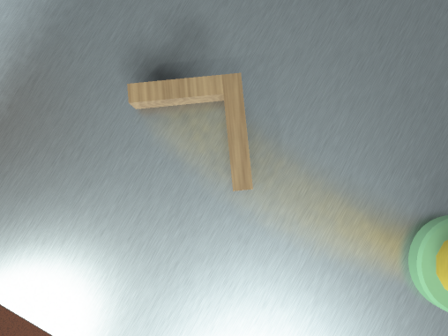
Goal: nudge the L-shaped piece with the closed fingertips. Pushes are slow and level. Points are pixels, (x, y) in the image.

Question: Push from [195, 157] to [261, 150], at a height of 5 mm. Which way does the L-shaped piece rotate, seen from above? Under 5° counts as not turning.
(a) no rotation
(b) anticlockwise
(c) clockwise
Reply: b
